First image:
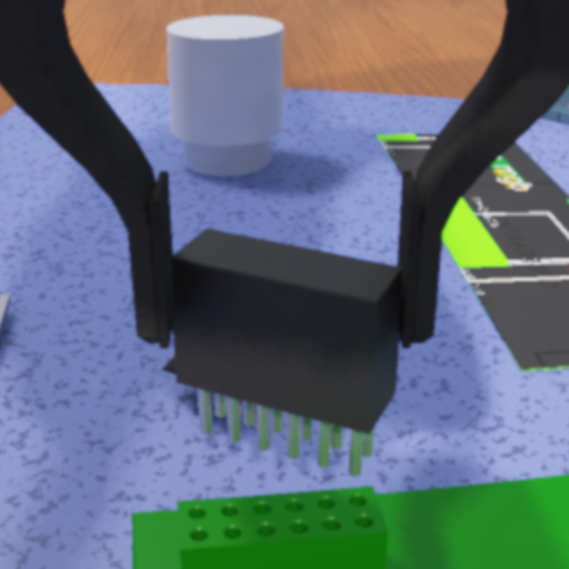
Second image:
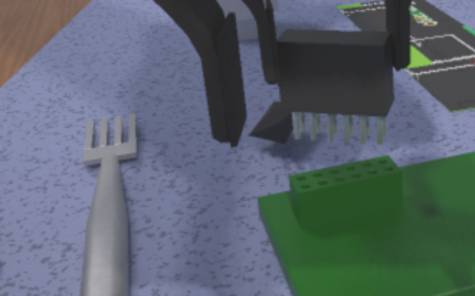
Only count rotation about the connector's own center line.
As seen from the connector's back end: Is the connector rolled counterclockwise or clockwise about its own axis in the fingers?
Clockwise
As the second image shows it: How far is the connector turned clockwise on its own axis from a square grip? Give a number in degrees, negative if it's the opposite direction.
24
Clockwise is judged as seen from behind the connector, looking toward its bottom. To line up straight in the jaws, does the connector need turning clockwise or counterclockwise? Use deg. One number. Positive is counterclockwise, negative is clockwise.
24
